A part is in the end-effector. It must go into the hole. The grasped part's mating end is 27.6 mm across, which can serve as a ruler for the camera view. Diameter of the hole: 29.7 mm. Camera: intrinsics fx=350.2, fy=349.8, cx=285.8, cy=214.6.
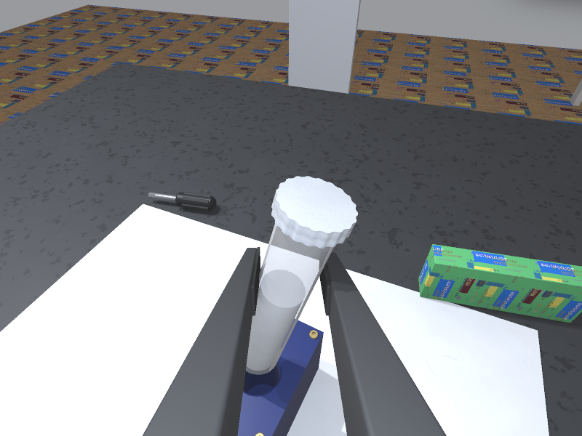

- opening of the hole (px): [258, 371]
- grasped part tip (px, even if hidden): [257, 353]
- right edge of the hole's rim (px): [279, 367]
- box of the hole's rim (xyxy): [235, 350, 280, 394]
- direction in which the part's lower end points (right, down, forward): [-0.24, 0.72, 0.65]
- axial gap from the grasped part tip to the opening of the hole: 17 mm
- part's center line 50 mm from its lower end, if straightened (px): [251, 311]
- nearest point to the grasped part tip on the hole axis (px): [256, 359]
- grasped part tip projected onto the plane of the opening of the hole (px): [258, 365]
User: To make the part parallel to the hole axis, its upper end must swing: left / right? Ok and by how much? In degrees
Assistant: left, 14°
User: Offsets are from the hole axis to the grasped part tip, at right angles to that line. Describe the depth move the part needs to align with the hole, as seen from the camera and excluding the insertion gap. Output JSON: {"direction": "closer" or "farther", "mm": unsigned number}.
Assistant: {"direction": "closer", "mm": 4}
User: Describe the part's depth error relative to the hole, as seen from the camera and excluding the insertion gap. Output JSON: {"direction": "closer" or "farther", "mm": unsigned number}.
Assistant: {"direction": "farther", "mm": 4}
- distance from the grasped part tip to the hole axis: 4 mm
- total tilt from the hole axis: 14°
